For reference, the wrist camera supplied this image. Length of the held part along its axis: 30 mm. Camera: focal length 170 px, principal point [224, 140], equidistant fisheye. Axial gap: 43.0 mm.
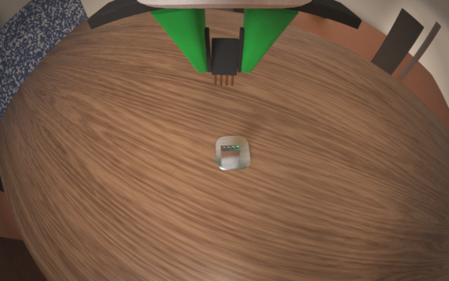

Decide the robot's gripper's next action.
Swing the held part's top 20° toward the viewer, pivoting on its leading end. Twist it 4° anticlockwise, as seen from its top. Shift the held part 6.0 mm to the right and 23.7 mm toward the viewer. Then push it straight in.
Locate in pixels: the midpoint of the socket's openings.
[230, 147]
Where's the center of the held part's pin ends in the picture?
[223, 85]
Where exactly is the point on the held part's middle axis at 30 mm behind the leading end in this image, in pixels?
[225, 38]
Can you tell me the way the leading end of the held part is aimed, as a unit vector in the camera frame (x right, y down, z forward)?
[-0.03, 0.72, 0.69]
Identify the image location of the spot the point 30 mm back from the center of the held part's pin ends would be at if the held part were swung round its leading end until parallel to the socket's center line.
[223, 44]
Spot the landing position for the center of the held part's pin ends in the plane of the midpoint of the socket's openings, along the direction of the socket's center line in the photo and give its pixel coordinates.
[223, 121]
